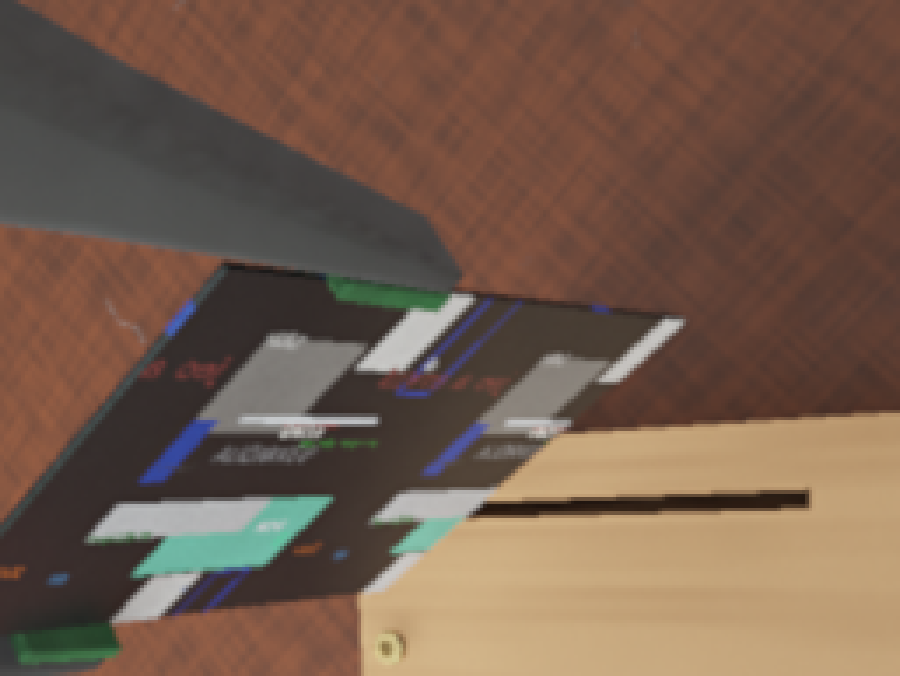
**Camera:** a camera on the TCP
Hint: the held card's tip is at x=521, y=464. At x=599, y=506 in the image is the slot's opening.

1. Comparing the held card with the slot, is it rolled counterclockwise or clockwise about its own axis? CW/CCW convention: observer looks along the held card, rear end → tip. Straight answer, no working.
Counterclockwise
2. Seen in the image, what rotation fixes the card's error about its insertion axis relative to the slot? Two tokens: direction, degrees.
clockwise 37
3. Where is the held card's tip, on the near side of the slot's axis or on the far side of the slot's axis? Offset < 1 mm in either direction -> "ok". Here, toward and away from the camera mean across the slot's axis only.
ok
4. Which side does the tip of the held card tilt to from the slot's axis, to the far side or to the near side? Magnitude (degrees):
1 deg to the near side
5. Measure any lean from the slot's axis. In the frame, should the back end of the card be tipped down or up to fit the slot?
down
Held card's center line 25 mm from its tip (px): x=413, y=466
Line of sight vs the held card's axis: 29 deg
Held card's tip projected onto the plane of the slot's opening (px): x=590, y=458
